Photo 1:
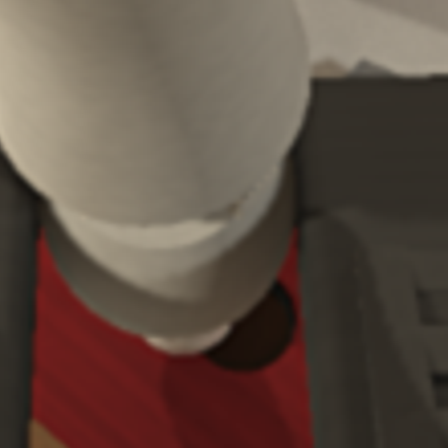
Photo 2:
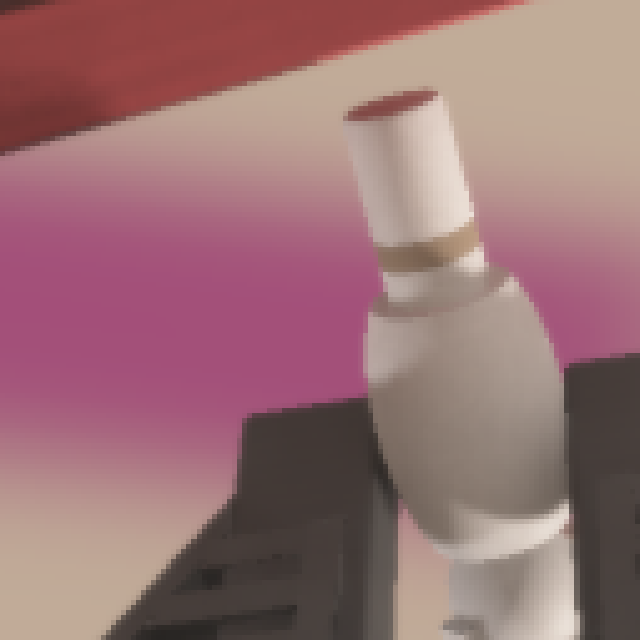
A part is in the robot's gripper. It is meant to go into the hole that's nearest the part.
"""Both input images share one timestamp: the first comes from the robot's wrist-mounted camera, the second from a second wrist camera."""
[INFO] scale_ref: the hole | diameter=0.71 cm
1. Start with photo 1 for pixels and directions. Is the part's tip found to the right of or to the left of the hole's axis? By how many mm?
4 mm left

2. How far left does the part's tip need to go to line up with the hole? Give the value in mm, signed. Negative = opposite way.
-4

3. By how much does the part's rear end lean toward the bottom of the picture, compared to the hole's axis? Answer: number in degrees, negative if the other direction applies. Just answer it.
-4

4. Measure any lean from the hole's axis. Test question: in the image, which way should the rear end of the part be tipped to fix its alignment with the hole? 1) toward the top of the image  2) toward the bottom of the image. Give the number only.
2

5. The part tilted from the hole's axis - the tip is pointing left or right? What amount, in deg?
1° right
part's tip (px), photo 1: (182, 301)
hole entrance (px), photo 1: (242, 318)
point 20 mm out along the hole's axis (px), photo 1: (250, 264)
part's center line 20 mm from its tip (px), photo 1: (168, 210)
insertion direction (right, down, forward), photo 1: [0.07, 0.24, 0.97]
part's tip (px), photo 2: (390, 104)
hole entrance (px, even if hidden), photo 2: (314, 38)
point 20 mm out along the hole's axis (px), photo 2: (382, 333)
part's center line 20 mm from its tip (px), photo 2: (465, 389)
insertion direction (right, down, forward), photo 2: [-0.21, -0.97, -0.12]
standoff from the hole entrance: 5 mm
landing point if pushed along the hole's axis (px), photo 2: (373, 25)
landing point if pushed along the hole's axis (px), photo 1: (183, 313)
